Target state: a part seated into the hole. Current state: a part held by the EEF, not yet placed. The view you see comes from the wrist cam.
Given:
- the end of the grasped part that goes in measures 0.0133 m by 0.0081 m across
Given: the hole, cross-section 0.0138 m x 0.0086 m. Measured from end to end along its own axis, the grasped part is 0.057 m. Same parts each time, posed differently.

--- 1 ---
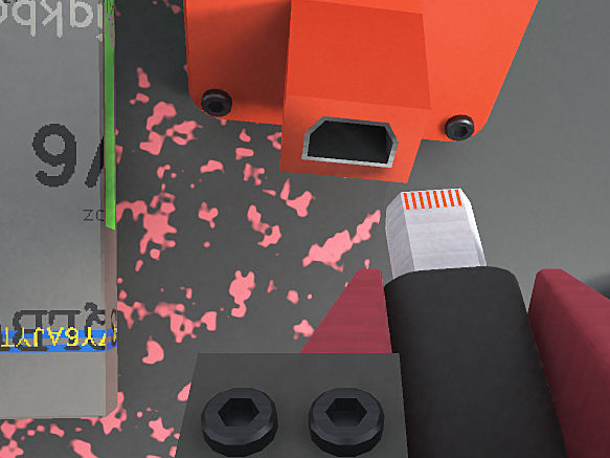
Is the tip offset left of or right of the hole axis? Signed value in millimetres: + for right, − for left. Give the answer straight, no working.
+11.9
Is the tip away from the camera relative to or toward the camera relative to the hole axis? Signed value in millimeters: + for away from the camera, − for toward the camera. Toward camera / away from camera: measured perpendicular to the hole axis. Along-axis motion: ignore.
+2.3
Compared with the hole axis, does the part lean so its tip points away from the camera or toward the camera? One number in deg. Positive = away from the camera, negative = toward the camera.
+4.9
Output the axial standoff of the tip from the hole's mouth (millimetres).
12.6

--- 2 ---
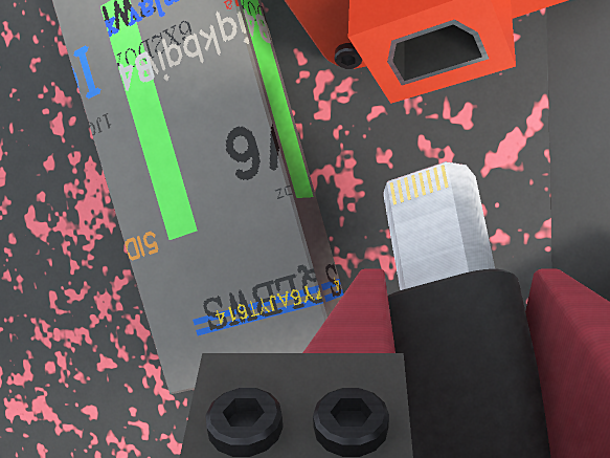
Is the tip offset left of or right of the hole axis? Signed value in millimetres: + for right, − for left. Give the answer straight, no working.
-1.7
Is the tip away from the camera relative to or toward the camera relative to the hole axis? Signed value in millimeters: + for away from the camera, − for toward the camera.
-0.3
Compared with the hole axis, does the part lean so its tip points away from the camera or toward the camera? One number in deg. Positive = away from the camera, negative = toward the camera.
-10.2
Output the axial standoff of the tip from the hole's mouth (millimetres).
25.0

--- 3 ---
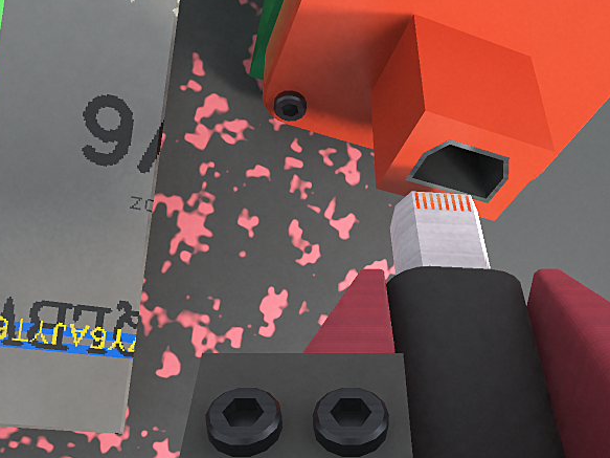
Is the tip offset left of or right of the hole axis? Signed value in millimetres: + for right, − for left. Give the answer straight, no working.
-5.2
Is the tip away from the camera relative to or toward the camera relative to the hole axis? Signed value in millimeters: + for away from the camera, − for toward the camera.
+1.9
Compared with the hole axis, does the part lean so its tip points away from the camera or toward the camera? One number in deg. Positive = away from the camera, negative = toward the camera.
+4.4
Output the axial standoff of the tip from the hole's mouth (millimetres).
5.7

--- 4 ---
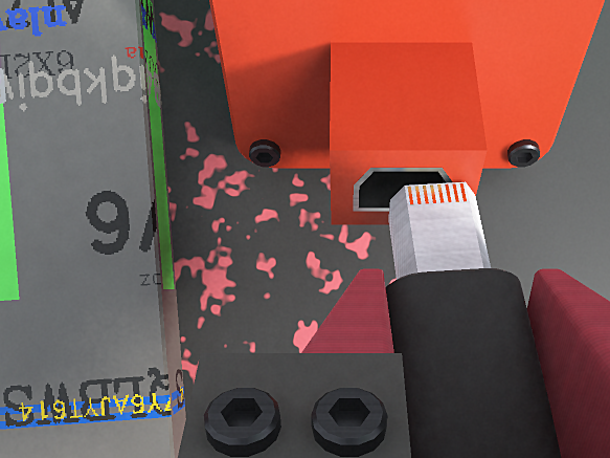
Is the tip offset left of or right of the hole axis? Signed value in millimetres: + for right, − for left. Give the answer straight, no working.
+4.2
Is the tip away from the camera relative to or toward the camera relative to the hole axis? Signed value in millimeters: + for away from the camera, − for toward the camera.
+2.1
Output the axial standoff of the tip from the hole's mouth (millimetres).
0.6

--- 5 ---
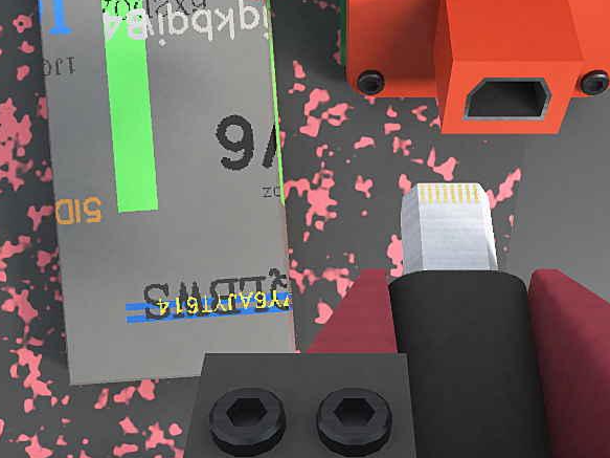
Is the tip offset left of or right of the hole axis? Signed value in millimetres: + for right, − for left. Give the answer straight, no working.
-12.6
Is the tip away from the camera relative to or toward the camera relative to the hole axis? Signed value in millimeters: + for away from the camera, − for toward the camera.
-9.7
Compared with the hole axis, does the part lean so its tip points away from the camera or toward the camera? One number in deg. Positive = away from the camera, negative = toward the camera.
0.0
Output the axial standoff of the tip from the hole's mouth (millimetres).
28.5

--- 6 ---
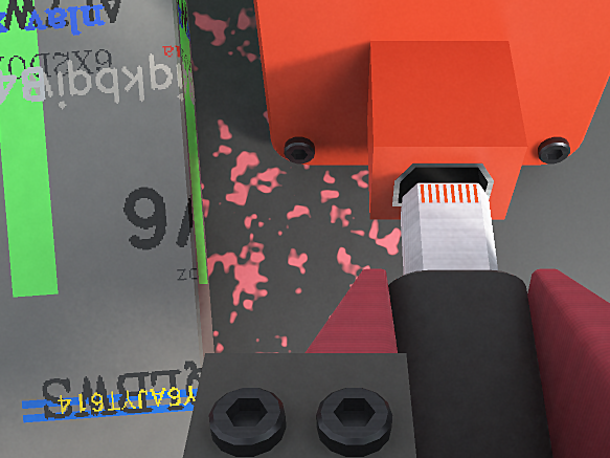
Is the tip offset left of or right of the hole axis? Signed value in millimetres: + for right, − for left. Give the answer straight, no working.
0.0
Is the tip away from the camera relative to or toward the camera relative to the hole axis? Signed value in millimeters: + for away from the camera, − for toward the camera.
0.0
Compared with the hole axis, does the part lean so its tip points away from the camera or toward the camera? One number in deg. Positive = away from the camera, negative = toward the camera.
0.0
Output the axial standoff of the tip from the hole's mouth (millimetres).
2.7

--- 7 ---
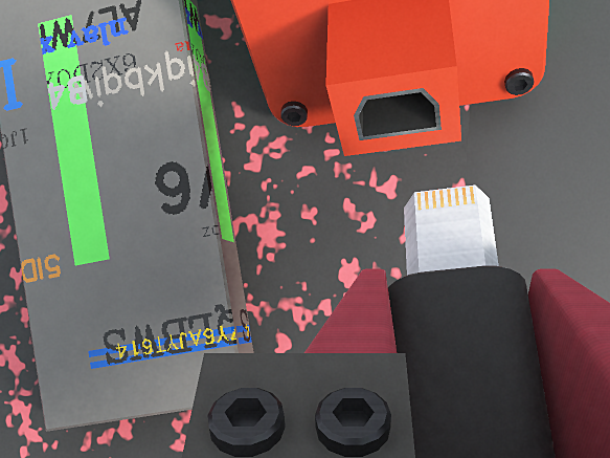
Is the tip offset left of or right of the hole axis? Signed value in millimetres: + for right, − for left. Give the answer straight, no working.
+7.2
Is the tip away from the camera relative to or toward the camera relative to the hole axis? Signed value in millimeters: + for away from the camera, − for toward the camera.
-3.5
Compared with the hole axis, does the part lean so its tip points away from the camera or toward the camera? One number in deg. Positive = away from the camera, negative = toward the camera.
+2.3
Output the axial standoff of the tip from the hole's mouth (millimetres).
25.5

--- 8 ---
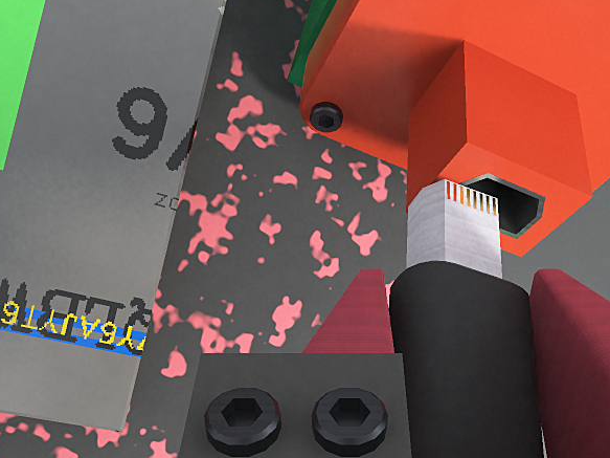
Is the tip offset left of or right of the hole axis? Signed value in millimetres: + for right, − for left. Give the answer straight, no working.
-6.0
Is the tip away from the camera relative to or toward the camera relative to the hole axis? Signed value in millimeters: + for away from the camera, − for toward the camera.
-1.1
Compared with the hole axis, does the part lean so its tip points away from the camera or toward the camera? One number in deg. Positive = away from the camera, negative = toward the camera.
0.0
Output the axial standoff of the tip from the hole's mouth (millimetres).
0.2
